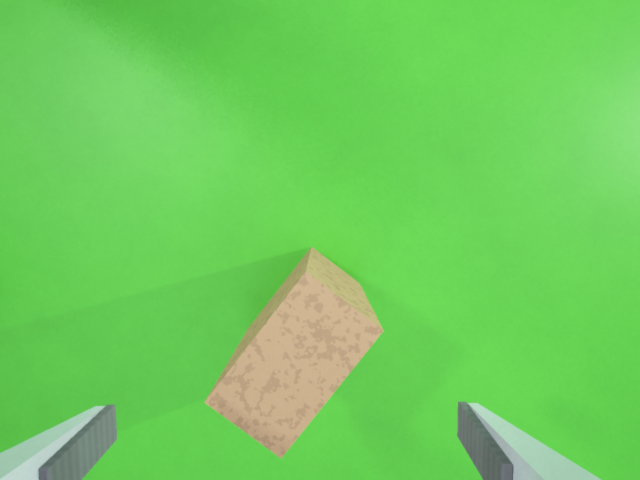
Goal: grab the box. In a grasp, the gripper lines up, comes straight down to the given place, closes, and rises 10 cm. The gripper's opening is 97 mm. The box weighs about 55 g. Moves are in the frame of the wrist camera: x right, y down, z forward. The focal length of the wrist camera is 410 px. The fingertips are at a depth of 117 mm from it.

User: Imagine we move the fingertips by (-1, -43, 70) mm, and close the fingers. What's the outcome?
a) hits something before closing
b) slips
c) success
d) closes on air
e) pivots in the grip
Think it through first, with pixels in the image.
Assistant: Open fingertips: (191, 259) and (403, 258)
Their height above the table: 58 mm
Way in: clear.
The fingers overlap it by 36 mm from their tips.
They meet a corner or a slope.
That's too steep for friction to hold.
Answer: b

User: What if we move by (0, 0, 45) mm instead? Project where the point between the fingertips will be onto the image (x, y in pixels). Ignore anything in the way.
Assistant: (296, 370)

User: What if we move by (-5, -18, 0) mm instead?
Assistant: (268, 357)

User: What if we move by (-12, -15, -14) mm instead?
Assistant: (234, 383)
